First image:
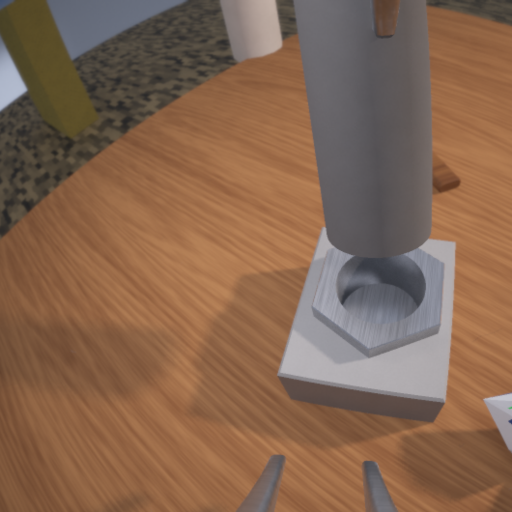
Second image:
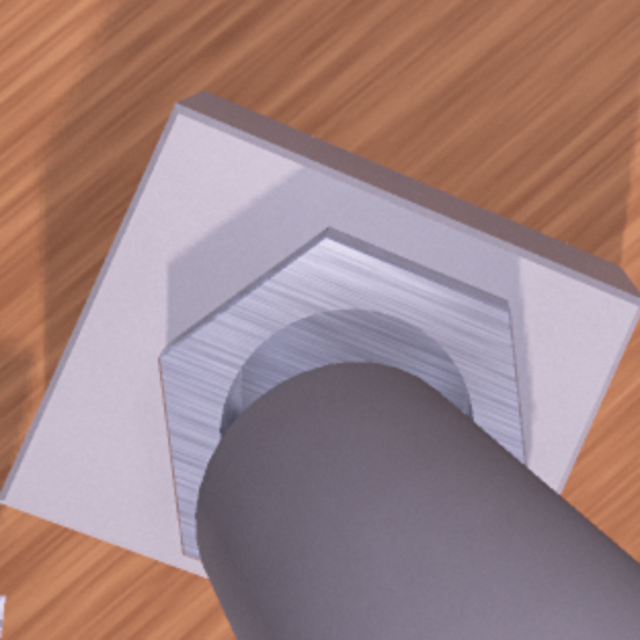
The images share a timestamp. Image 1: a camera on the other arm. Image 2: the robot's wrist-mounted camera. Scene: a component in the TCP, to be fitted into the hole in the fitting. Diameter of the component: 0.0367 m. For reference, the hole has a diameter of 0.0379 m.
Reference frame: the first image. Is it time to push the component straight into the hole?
Not yet. Swing the component's back end 3° right and 17° toward the camera, pivoting on its tip. Move the component 1.1 mm right. Then push it straight in.
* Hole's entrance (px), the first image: (380, 284)
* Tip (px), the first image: (378, 228)
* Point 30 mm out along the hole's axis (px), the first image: (382, 236)
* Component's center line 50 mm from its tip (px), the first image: (368, 84)
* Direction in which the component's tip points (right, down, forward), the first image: [0.12, 0.79, 0.60]
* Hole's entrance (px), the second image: (348, 432)
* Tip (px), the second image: (341, 501)
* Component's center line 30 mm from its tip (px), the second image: (412, 593)
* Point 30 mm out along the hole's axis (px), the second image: (338, 499)
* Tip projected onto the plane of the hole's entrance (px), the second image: (352, 425)
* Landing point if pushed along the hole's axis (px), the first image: (378, 283)
